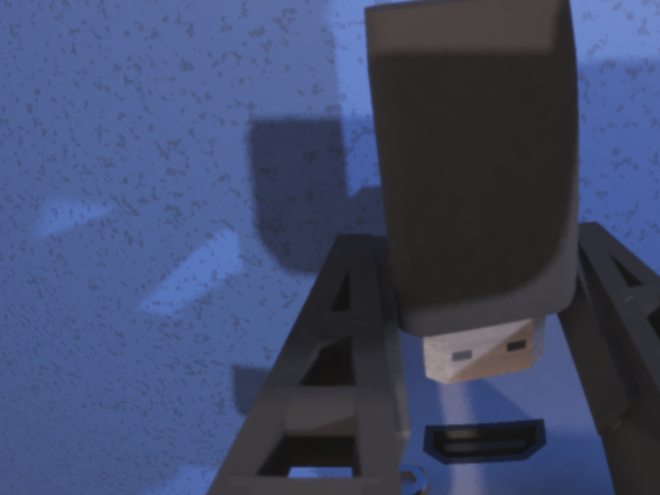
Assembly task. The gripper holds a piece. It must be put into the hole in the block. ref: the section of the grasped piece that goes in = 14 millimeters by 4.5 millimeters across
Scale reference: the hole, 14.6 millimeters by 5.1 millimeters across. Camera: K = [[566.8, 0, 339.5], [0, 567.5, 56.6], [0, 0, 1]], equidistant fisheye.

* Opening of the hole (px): [484, 442]
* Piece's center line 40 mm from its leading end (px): [468, 20]
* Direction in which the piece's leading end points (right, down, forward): [0.13, 0.98, 0.16]
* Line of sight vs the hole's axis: 37.6°
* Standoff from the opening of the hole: 17.3 mm
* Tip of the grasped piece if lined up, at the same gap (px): [483, 357]
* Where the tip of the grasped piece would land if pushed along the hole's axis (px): [485, 451]
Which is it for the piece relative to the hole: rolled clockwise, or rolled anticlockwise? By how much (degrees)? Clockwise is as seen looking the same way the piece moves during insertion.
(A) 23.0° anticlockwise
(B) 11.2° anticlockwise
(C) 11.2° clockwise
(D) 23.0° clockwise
B
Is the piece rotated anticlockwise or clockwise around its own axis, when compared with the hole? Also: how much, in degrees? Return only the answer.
Anticlockwise, 11.2°
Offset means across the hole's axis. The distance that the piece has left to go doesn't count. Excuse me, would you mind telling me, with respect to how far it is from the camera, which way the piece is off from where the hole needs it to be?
Too near the camera
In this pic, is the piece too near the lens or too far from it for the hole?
Too near
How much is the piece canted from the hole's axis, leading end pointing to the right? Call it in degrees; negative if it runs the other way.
-0.8
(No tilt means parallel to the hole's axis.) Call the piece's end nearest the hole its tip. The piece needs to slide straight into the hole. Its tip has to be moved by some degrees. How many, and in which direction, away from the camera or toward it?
3.1 degrees, away from the camera.
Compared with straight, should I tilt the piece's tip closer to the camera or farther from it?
Farther from the camera.
